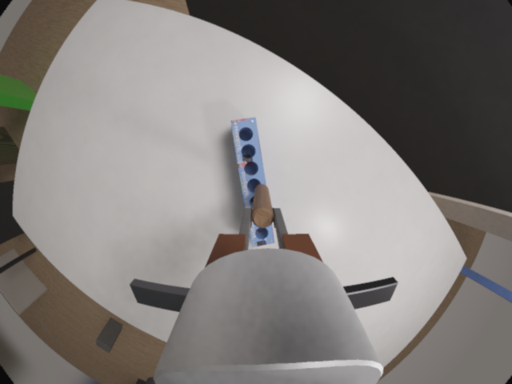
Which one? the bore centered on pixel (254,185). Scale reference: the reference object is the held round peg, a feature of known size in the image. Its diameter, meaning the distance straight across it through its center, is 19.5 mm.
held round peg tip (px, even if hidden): (261,190)
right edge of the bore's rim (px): (261,185)
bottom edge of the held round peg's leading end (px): (261,196)
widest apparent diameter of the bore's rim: 14 px
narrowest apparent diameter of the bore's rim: 14 px
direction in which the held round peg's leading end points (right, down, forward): [0.00, -0.24, 0.97]

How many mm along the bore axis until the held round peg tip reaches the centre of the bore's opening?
Can't tell exactly when looking along the axis: roughly 0 to 27 mm. A side view would settle it.
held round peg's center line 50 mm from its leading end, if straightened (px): (267,197)
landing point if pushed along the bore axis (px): (261,190)

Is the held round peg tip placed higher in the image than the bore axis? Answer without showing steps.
no

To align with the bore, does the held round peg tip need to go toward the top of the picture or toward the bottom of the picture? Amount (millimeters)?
up, 6.8 mm

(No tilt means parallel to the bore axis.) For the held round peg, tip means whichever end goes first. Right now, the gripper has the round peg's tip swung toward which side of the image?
Right

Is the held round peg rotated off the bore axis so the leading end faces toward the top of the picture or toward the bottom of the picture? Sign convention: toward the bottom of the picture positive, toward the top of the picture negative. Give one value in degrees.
-5

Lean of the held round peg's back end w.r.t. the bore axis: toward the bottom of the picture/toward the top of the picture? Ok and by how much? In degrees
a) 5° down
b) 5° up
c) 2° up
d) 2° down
a
